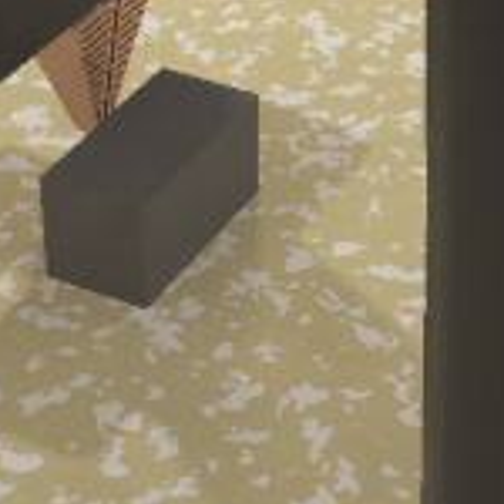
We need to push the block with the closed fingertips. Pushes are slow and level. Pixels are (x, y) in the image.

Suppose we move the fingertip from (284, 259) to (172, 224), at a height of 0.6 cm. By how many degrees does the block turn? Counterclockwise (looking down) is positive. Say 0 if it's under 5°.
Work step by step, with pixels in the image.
In the image, it goes mostly left.
The center of mass is at (154, 184). Projected to the push's height, it's at (155, 217).
The push's line passes through the center of mass.
Pushing left, through the center of mass, slides it with almost no turn.
Answer: 0
